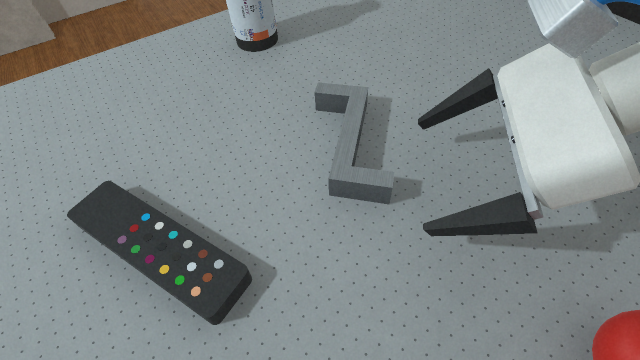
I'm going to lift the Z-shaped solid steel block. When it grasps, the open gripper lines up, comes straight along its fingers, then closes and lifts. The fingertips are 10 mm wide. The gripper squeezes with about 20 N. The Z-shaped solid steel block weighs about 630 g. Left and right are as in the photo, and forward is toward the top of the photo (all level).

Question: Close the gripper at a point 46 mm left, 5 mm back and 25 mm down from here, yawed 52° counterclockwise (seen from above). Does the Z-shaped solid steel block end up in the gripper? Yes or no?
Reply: No
